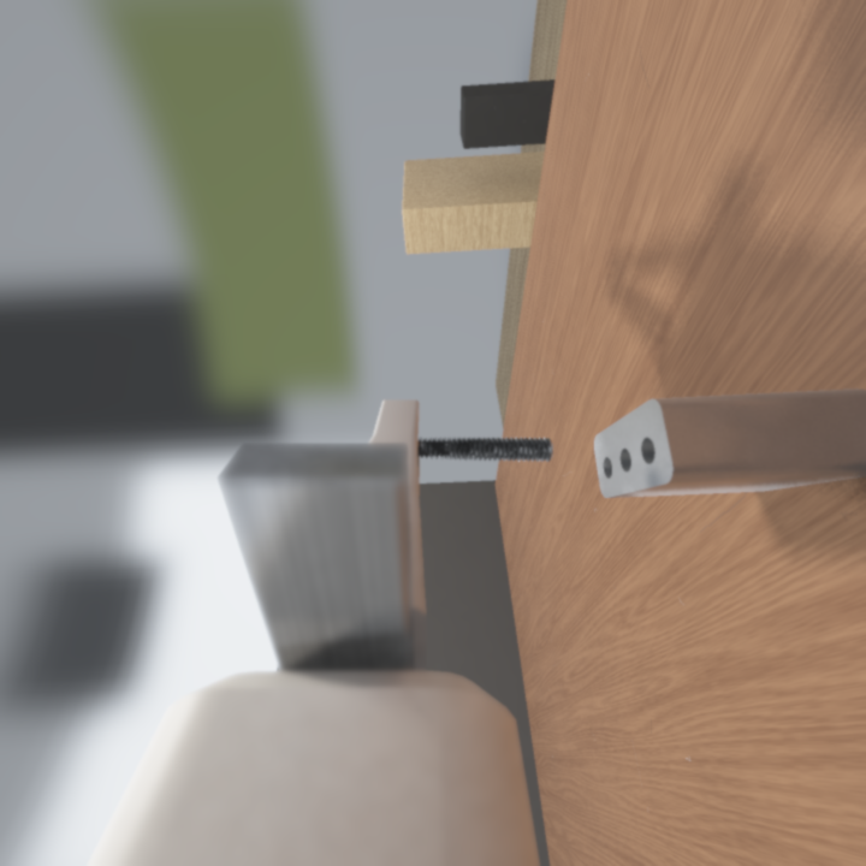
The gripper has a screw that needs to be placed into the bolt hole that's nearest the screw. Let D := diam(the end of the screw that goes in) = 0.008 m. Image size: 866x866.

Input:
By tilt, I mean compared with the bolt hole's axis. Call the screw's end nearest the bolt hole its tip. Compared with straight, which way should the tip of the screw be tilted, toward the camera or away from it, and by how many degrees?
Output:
Toward the camera, 2.7°

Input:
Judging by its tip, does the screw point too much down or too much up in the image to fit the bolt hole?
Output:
down

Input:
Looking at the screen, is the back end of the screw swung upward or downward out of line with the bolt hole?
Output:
upward

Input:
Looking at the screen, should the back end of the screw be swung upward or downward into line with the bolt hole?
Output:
downward

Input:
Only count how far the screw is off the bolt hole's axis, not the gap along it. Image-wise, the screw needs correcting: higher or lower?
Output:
Lower

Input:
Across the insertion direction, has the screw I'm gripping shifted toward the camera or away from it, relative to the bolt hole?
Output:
It has shifted away from the camera.

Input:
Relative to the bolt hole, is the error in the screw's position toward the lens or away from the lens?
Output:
Away from the lens
